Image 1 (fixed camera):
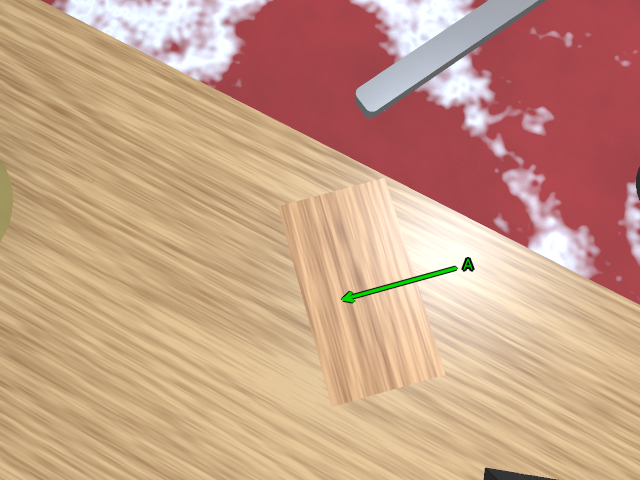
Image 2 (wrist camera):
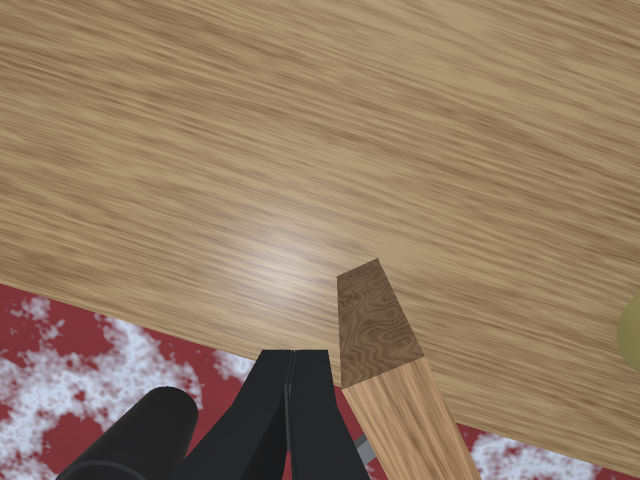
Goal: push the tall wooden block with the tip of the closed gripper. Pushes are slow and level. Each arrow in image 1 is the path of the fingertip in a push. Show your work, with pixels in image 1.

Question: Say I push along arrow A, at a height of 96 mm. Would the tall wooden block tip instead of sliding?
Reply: Center of mass: (349, 306)
Path: (455, 268) to (343, 299)
The push is 96 mm up, and the edge of the base is 16 mm past the center of mass.
Tipping takes table friction over about 0.2, and most tables have more.
Answer: Yes.
